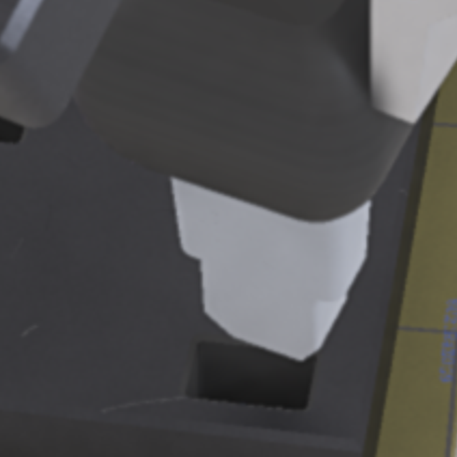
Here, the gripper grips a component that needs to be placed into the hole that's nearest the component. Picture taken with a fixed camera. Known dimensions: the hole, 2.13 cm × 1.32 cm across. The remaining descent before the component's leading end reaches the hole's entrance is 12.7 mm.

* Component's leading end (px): (276, 329)
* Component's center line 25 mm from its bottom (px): (273, 239)
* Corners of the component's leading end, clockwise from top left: (250, 299), (322, 324), (302, 360), (230, 335)
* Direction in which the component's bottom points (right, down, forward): [-0.03, 0.68, 0.73]
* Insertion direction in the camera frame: [-0.05, 0.75, 0.66]
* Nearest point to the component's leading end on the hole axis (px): (251, 322)
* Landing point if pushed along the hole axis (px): (276, 379)

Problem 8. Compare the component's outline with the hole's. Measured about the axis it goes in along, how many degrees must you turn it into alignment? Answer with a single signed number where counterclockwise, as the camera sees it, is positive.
+15 degrees

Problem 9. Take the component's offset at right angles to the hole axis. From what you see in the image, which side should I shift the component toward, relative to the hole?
The left

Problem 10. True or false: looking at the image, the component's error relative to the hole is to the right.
True

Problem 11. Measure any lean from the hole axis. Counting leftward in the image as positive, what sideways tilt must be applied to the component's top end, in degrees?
-2°

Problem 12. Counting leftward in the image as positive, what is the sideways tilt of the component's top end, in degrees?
2°

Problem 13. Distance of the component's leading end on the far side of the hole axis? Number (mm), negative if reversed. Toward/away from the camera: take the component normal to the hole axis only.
-1.7

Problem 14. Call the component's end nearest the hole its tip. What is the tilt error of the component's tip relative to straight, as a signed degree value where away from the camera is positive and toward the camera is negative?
+6°

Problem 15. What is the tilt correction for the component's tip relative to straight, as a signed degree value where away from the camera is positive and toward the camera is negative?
-6°
